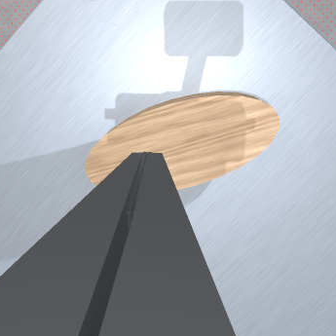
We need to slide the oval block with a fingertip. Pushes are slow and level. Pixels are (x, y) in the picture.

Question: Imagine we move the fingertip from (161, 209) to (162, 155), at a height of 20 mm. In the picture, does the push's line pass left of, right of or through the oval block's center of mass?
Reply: Left of it

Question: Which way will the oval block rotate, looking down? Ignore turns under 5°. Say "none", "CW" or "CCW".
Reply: CW
